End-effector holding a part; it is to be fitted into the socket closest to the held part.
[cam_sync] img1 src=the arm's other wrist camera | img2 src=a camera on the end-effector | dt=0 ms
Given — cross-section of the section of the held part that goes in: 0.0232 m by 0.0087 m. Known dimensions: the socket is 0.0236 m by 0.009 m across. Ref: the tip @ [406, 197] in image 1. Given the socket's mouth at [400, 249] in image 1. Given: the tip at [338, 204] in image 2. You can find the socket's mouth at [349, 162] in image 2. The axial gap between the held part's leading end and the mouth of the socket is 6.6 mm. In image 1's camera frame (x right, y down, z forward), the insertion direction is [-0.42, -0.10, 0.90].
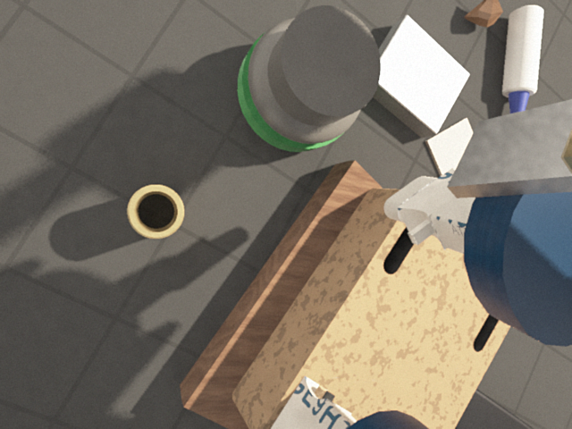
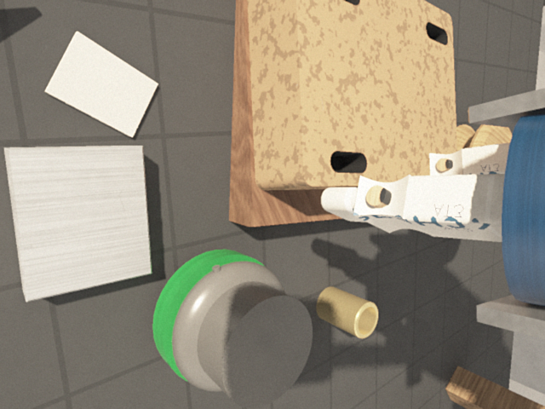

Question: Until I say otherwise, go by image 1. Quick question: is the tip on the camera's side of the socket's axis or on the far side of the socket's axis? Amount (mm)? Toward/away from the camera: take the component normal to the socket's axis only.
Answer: camera's side, 8 mm
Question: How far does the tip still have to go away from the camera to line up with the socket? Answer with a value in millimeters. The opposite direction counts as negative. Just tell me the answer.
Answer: 8
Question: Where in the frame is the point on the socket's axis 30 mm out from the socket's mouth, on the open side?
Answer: [459, 265]
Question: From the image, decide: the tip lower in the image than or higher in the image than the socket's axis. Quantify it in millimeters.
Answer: higher, 22 mm
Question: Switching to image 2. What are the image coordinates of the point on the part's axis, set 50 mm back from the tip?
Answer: [484, 209]
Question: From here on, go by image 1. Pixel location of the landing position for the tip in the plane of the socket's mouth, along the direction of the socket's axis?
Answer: [395, 196]
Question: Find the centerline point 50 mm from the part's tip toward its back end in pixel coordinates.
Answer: [514, 220]
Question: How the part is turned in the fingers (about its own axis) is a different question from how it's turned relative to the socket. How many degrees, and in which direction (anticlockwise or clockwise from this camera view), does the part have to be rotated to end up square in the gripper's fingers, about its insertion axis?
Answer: 18°, anticlockwise
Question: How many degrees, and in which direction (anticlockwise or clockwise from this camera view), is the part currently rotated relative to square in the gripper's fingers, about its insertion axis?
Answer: 18°, clockwise
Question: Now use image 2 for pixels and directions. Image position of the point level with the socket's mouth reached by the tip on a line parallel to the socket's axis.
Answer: [325, 205]
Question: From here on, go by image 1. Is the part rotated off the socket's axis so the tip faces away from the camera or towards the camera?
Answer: away
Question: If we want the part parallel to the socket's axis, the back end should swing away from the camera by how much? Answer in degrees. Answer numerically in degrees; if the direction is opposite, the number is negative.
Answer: 6
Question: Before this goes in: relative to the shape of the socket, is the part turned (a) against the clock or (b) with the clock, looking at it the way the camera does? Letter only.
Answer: b
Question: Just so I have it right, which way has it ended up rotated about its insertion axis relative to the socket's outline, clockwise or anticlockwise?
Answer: Clockwise
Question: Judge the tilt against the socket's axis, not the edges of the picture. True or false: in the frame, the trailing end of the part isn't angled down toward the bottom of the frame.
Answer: False
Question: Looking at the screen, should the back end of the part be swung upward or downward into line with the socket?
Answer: upward
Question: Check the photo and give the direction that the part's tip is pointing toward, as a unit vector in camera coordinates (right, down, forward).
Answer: [-0.31, -0.17, 0.94]
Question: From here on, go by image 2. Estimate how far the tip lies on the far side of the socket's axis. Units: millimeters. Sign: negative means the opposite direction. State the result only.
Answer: -16
